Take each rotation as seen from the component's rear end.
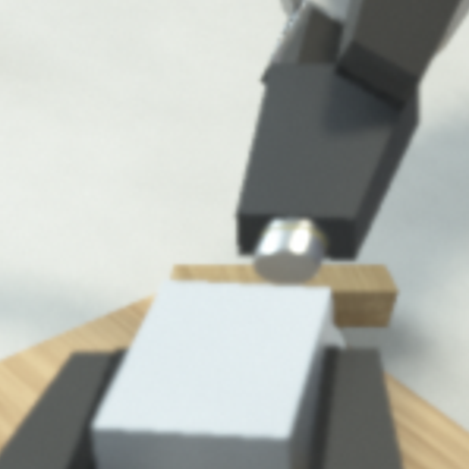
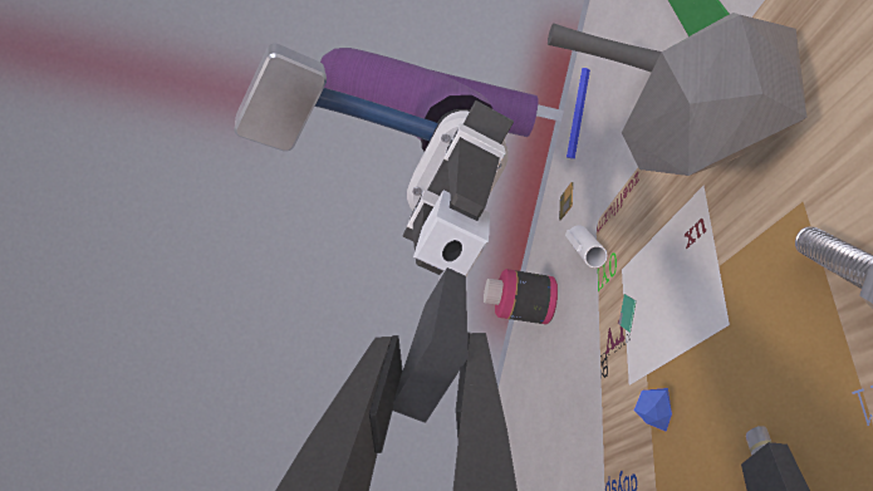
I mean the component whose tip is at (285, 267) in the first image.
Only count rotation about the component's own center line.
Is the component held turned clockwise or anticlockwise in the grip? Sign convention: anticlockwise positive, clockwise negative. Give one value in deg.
-31
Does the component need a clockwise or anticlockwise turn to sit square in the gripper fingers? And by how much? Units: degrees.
31 degrees anticlockwise
